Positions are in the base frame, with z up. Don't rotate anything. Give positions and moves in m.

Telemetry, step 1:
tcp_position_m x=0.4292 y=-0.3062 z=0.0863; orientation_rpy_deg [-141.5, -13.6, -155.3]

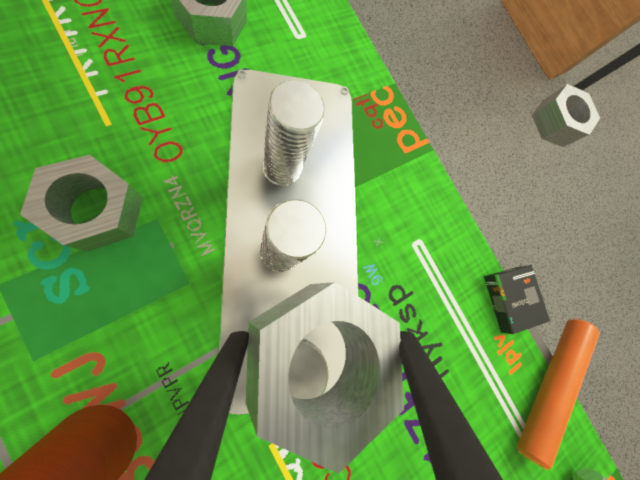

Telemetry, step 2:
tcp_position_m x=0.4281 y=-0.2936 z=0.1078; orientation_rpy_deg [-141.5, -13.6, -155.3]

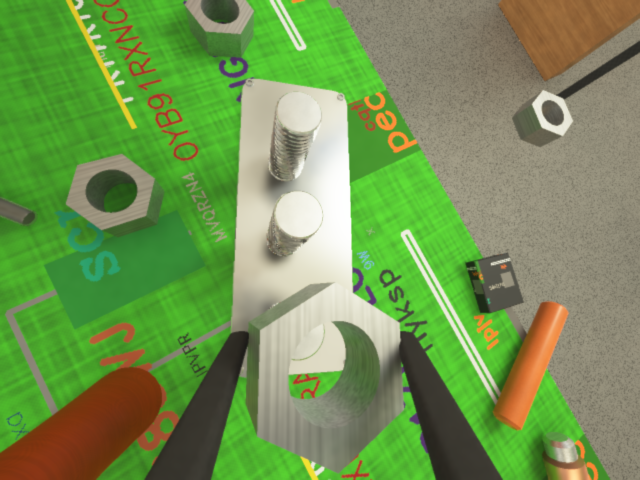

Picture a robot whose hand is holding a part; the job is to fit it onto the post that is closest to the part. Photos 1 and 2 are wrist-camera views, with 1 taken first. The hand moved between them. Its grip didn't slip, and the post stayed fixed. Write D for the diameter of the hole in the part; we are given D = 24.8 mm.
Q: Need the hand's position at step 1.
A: x=0.4292 y=-0.3062 z=0.0863

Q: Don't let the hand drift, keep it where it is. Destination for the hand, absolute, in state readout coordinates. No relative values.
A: x=0.4281 y=-0.2936 z=0.1078
